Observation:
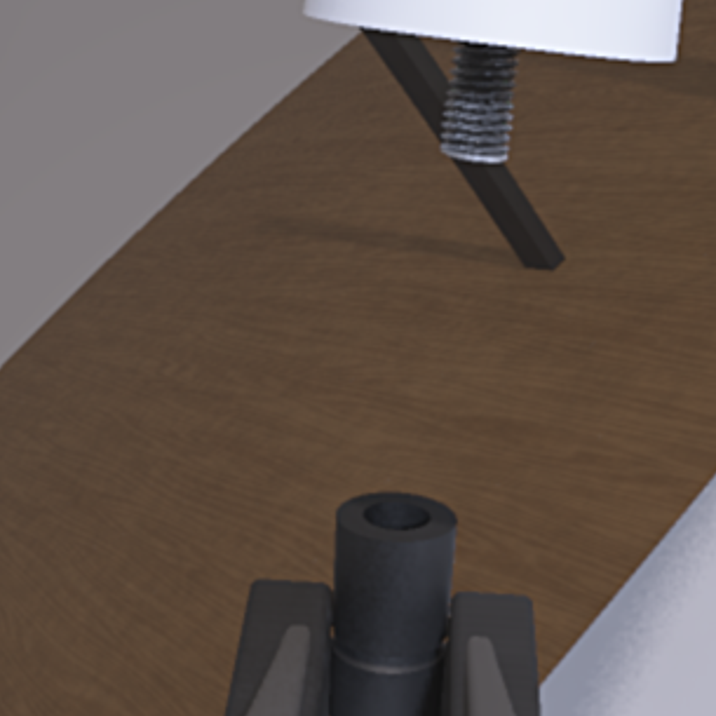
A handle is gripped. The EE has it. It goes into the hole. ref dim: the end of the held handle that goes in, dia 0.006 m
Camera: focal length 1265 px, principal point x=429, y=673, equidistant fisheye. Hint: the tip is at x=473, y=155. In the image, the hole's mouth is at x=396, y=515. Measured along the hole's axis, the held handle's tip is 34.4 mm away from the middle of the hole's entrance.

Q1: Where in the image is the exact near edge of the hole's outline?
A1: x=395, y=530

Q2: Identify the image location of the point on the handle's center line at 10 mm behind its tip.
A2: x=487, y=43

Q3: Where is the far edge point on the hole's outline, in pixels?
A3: x=398, y=502

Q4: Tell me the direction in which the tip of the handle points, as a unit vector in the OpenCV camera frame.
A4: [-0.11, 0.83, 0.54]

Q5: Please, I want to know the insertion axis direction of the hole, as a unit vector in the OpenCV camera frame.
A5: [-0.07, 0.85, 0.52]

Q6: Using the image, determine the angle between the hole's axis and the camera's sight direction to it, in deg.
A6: 66

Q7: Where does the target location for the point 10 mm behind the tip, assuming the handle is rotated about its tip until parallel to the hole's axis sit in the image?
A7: x=482, y=43

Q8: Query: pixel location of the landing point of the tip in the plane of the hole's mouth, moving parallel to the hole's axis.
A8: x=443, y=512

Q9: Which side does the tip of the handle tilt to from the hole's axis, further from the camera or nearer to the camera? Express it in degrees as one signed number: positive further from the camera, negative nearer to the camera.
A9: 2

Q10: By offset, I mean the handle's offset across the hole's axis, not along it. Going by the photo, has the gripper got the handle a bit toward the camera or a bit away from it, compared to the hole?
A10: A bit away from the camera, 1.6 mm.

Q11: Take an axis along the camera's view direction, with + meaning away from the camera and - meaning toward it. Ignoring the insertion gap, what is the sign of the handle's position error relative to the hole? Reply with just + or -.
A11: +
